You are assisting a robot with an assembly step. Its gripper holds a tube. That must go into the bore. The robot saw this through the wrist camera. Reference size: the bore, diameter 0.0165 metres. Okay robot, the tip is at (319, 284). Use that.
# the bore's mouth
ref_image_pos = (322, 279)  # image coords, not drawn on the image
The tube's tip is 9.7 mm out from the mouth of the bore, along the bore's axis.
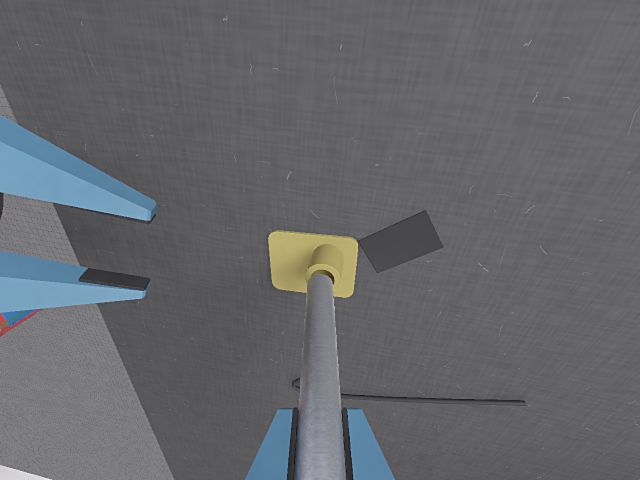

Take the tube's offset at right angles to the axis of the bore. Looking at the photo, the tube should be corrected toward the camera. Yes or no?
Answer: No

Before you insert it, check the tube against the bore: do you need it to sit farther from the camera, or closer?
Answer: Farther

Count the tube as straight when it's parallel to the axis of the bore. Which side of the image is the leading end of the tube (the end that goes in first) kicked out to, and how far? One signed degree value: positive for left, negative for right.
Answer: 9°

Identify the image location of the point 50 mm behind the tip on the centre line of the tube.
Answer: (319, 353)

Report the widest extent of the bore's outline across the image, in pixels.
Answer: 24 px

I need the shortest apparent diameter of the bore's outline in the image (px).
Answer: 19 px

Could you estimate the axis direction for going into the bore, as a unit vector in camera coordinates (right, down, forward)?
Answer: [0.16, -0.47, 0.87]

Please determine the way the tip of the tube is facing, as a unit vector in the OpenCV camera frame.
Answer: [0.00, -0.48, 0.88]

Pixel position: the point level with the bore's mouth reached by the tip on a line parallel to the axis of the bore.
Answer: (322, 275)

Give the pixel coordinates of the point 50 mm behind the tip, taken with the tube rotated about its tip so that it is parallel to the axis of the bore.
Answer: (302, 351)

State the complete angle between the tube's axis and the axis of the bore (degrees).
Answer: 9 deg
